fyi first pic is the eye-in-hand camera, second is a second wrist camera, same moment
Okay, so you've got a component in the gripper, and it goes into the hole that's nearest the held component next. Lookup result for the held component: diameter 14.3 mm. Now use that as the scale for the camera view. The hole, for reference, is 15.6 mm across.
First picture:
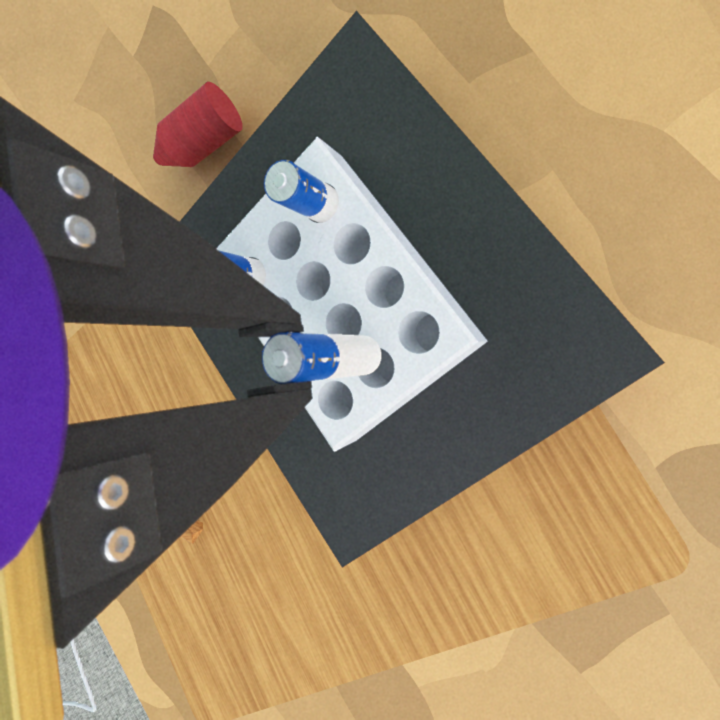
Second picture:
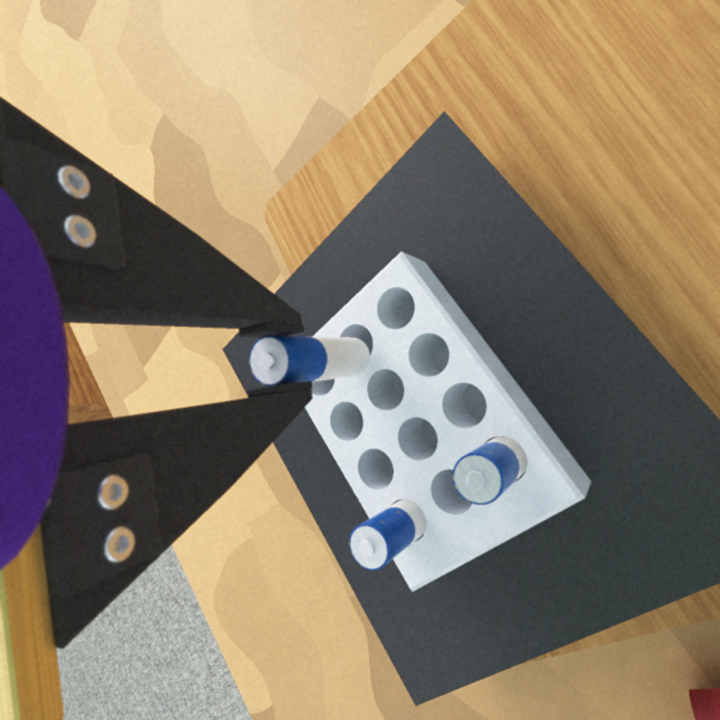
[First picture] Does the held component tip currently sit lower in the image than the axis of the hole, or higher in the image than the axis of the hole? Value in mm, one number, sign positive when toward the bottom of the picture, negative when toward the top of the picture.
-5.2
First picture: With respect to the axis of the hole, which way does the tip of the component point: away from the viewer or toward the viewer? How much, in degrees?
3.4° toward
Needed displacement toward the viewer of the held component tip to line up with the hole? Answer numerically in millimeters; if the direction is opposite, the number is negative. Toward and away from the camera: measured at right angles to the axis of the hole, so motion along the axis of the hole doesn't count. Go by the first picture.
1.6
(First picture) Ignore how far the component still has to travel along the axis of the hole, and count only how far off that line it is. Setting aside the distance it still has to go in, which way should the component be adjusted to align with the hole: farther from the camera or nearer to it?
Nearer
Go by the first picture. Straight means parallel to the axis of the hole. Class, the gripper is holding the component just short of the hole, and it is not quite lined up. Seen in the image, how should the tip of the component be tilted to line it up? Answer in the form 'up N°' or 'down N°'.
up 1.6°
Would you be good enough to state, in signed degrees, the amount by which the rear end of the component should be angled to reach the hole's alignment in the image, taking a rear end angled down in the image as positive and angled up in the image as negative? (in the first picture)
+1.6°
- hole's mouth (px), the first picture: (375, 367)
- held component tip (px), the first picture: (363, 355)
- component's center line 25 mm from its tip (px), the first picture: (328, 356)
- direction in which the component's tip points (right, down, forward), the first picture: [0.46, -0.03, 0.89]
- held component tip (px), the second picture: (353, 357)
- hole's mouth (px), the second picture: (355, 344)
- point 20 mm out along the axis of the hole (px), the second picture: (325, 342)
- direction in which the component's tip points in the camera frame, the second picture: [0.46, -0.03, 0.89]
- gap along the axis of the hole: 5.5 mm
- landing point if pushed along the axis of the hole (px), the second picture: (360, 357)
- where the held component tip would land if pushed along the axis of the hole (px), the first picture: (369, 354)
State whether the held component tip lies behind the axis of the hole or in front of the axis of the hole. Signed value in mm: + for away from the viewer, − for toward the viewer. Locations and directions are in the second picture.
-2.4
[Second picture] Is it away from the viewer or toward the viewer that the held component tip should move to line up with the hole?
away
